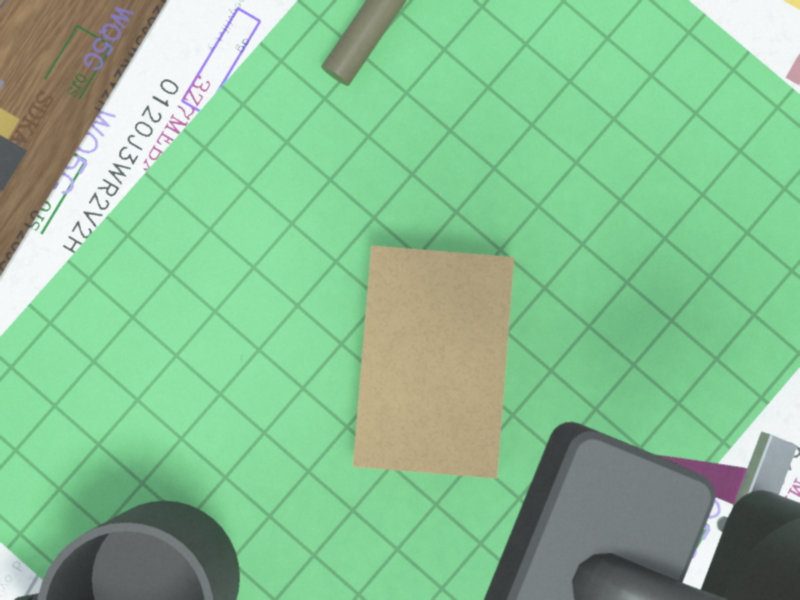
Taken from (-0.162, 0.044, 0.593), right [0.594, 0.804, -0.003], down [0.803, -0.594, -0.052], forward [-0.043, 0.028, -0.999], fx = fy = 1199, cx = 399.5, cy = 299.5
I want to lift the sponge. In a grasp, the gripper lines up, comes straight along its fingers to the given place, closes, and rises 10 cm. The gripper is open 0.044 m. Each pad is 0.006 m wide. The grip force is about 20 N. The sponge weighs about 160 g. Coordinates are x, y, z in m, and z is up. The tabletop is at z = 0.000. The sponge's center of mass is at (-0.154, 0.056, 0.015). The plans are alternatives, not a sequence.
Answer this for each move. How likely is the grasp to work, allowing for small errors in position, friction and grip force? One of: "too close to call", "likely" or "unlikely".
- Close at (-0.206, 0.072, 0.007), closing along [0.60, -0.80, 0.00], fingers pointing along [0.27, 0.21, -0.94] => unlikely
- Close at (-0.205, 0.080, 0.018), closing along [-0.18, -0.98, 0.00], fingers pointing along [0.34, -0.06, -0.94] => unlikely
